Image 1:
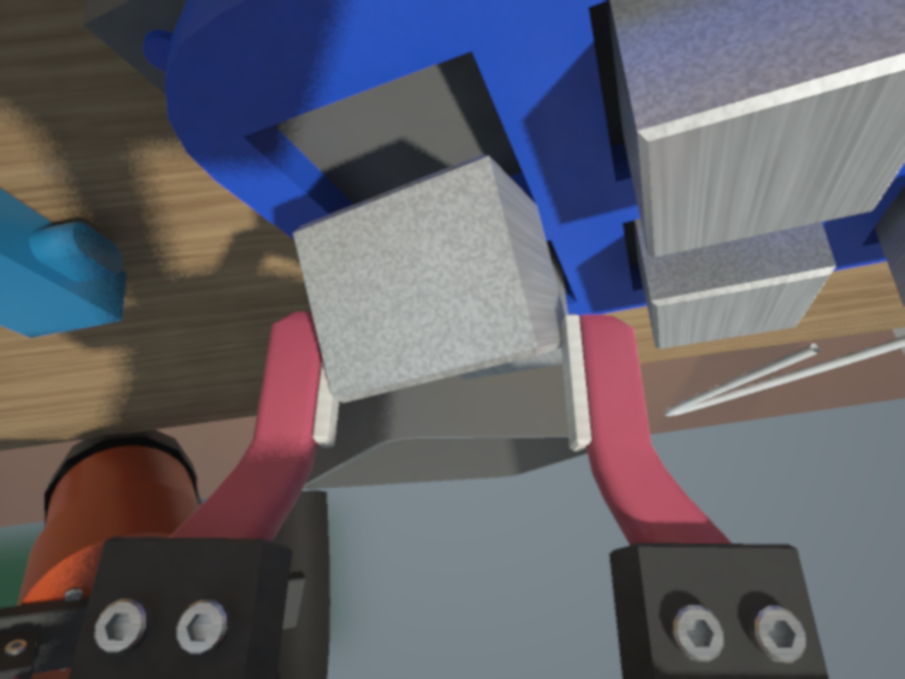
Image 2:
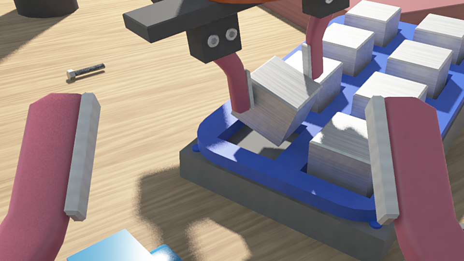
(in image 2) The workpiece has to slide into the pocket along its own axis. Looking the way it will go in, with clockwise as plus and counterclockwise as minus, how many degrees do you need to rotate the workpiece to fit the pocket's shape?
+2°
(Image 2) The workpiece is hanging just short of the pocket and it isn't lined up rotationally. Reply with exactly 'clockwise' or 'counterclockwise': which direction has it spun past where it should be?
counterclockwise
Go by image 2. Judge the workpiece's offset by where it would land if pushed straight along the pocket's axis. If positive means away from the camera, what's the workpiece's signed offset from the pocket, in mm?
+1 mm
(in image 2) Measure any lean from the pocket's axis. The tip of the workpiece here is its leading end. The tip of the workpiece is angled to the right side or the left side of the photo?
It is angled to the left side.
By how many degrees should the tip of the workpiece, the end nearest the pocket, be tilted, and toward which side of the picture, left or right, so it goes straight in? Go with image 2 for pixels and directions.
19° to the right
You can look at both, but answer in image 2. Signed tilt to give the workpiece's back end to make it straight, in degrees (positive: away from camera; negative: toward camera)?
+7°
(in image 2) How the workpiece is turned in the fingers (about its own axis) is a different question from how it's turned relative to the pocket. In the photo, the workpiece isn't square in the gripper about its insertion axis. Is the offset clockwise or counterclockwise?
Counterclockwise
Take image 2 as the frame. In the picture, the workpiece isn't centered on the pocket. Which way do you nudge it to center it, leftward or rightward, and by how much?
Leftward, 2 mm
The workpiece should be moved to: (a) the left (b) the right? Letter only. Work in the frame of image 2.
a
